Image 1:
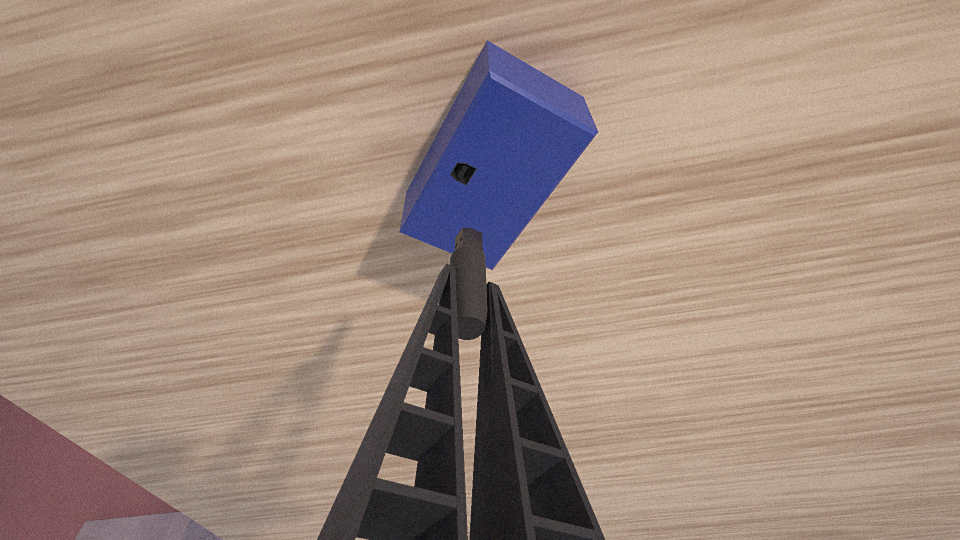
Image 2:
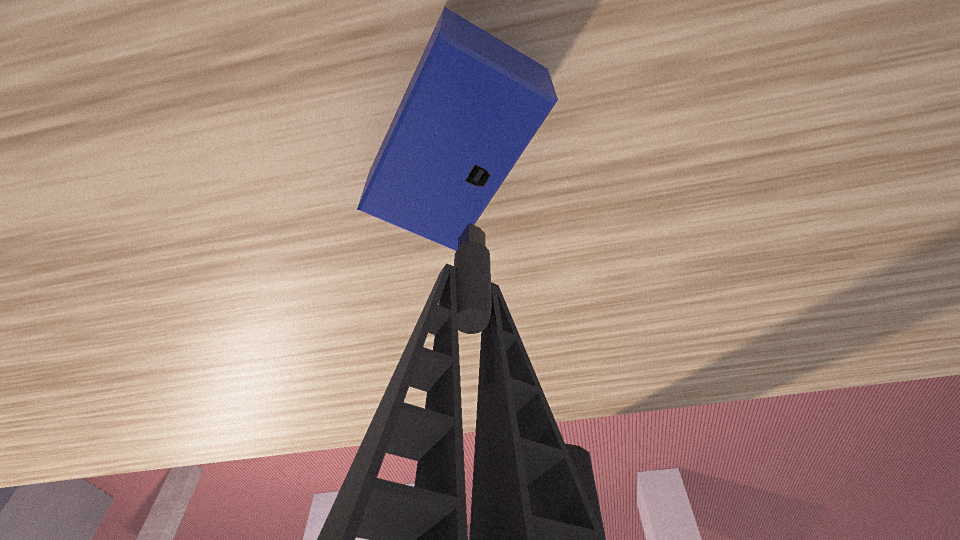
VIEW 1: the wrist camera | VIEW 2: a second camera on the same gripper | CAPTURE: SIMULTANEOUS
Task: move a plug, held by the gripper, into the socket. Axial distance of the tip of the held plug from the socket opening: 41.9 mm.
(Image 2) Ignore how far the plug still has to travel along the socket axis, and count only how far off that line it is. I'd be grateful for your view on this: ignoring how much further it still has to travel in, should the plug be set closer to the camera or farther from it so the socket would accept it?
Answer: farther
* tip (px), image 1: (467, 236)
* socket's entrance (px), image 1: (462, 172)
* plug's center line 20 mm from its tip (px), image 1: (467, 274)
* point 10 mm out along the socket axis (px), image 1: (462, 185)
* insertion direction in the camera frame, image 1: [-0.01, -0.67, 0.74]
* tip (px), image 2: (472, 234)
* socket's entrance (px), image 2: (478, 176)
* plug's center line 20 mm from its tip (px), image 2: (471, 270)
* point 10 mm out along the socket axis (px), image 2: (478, 189)
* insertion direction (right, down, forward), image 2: [-0.01, -0.66, 0.75]
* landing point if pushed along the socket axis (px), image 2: (472, 174)
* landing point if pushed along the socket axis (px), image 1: (468, 174)
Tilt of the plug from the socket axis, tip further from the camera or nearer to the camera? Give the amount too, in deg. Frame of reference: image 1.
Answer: 1 deg nearer
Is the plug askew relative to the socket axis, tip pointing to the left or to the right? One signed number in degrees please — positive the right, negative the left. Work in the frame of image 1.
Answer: 0
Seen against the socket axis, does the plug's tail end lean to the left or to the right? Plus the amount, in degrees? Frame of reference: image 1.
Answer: 0 deg
